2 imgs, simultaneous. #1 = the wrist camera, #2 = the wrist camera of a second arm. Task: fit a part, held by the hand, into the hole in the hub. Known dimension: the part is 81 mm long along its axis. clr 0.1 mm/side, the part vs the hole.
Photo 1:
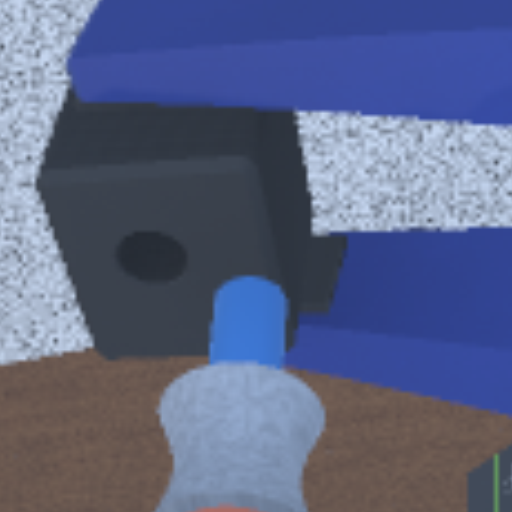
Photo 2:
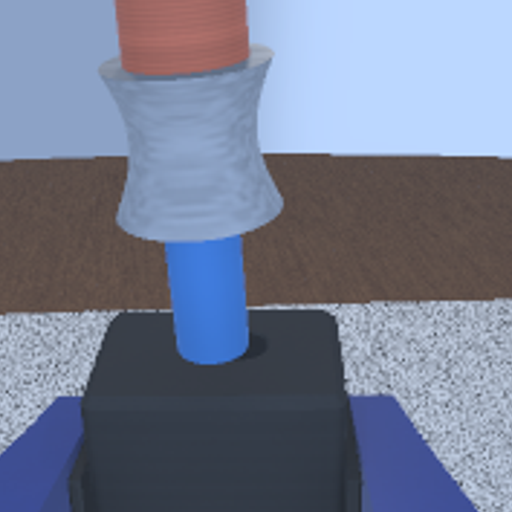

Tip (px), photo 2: [213, 346]

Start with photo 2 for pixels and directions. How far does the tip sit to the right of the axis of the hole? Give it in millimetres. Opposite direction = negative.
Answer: -2.7

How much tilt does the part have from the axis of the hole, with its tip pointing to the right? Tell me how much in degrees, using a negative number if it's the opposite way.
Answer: 3

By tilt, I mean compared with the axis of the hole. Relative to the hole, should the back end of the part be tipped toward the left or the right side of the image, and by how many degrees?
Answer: Toward the right side, 3 degrees
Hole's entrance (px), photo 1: [152, 259]

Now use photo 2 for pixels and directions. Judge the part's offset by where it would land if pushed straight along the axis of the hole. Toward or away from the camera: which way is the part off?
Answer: Toward the camera

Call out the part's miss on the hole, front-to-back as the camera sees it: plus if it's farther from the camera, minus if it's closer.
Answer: -12.6 mm
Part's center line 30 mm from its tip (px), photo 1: [234, 508]
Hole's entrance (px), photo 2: [235, 344]
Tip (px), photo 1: [251, 300]
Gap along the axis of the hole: 6.1 mm
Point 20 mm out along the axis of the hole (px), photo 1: [123, 380]
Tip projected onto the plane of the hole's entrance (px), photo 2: [215, 391]
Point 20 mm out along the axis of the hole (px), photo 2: [230, 200]
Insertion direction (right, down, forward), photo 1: [0.08, -0.81, 0.58]
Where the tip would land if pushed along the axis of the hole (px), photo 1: [257, 264]

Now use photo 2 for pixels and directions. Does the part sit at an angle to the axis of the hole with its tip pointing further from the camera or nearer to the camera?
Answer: Further

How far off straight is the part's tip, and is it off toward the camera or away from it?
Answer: 3°, away from the camera

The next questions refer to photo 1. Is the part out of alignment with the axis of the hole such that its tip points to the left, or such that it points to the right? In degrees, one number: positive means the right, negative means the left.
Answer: -4

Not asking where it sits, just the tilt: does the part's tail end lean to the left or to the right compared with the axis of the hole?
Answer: Right
